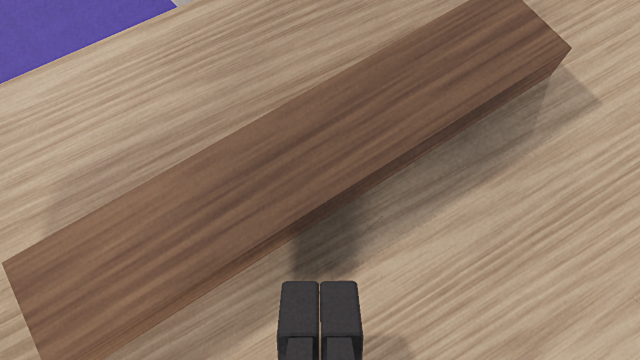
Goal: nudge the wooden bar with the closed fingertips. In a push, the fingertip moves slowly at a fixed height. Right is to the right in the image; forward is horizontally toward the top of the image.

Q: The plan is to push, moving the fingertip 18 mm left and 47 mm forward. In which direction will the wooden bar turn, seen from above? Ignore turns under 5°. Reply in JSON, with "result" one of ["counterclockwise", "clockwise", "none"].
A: {"result": "clockwise"}

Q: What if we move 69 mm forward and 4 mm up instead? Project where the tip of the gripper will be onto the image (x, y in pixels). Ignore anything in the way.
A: (319, 63)
